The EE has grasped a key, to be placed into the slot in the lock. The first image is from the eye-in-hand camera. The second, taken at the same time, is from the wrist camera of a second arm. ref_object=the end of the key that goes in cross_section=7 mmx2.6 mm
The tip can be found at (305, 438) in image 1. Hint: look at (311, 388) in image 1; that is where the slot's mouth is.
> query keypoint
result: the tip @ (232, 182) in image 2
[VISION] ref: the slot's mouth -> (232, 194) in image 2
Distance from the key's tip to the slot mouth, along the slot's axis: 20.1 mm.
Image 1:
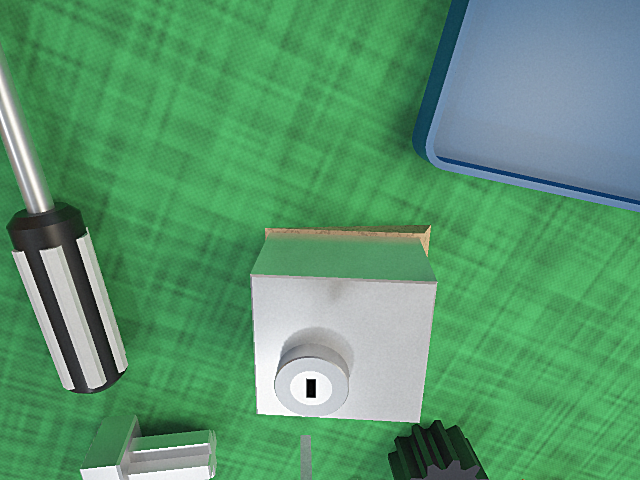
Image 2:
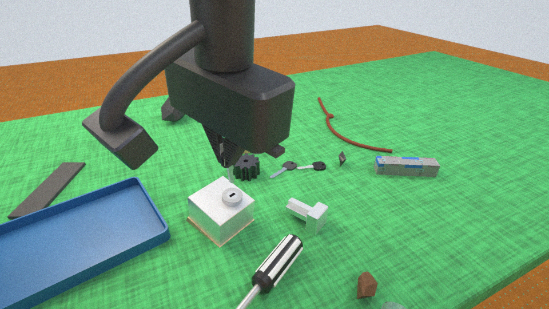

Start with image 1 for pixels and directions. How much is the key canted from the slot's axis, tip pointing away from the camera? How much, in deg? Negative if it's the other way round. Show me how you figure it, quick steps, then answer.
Tip at (305, 438)
10 mm back along its center line: (306, 466)
If it were straight, that would be at (302, 470)
The difference has a component of 3.3 px towards the camera
At about 2.99 px/mm, that's 3.3 / 2.99 = 1.1 mm
Its tail end leans asin(1.1 / 10) = 6° that way, so its tip points away from the camera
Answer: 6
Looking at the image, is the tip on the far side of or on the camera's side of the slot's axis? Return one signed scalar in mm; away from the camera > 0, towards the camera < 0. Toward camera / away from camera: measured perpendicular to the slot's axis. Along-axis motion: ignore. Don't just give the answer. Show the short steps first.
Image 1: tip at (305, 438), slot at (311, 388)
Image 2: tip at (232, 182), slot at (232, 194)
Let g be the gap along the axis, d the offset away from image 1's camera, and s the offset to the right in image 1
s ≈ 0.0 mm
In image 1 it looks 12.8 mm out along the axis: 0.65 g + 0.76 d = 12.8
In image 2 it looks -0.2 mm across the axis (right is positive): 0.77 d - 0.64 s = -0.2
Solving: g = 20.0 mm, d = -0.3 mm
Answer: -0.3
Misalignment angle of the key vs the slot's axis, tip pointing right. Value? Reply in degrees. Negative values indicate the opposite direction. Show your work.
Tip at (305, 438)
10 mm back along its center line: (306, 466)
If it were straight, that would be at (302, 470)
The difference has a component of 3.7 px right
At about 4.05 px/mm, that's 3.7 / 4.05 = 0.9 mm
Its tail end leans asin(0.9 / 10) = 5° that way, so its tip points left
Answer: -5
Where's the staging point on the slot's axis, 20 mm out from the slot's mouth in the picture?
(305, 438)
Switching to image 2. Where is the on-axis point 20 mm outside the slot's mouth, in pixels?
(232, 182)
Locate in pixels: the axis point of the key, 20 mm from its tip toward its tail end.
(230, 169)
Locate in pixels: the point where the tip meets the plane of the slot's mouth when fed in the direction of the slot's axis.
(232, 195)
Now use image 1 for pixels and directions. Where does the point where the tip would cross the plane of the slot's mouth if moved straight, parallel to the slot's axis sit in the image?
(311, 387)
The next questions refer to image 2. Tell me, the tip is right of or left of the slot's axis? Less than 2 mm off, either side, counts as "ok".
ok
